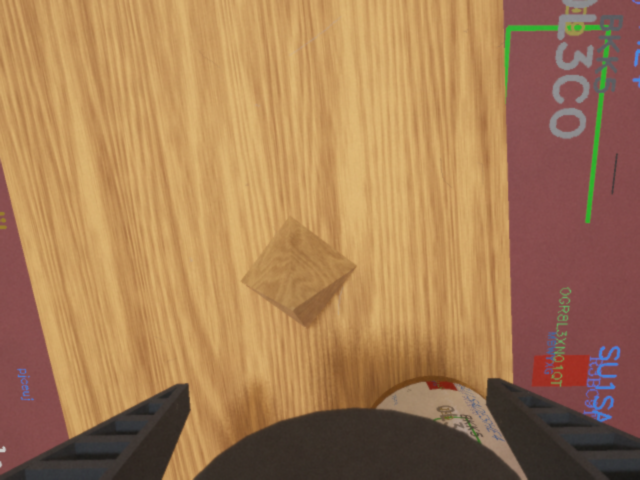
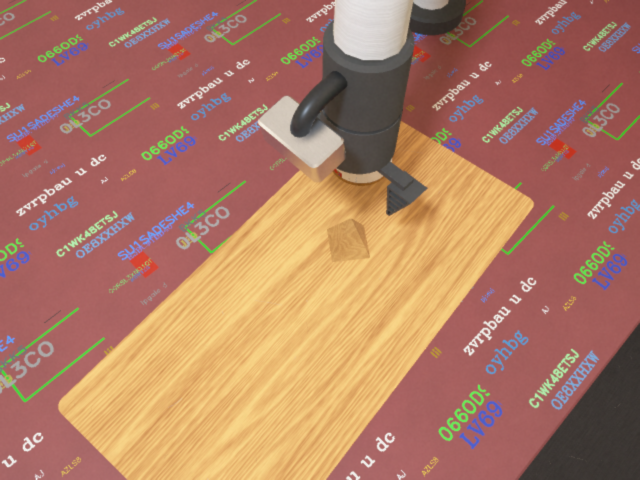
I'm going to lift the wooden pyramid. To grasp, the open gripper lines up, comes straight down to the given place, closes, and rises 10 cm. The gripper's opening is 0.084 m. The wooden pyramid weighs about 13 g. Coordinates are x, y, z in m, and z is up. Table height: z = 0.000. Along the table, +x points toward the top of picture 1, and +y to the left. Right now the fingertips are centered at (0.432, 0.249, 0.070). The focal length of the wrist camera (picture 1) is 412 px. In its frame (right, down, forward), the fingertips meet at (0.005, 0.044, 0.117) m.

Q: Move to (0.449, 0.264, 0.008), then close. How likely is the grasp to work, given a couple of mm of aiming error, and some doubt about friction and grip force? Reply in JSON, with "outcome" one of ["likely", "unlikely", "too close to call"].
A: {"outcome": "too close to call"}

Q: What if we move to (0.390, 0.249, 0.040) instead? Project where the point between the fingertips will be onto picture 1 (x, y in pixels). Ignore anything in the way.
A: (333, 451)

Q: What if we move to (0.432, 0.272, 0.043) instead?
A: (268, 351)
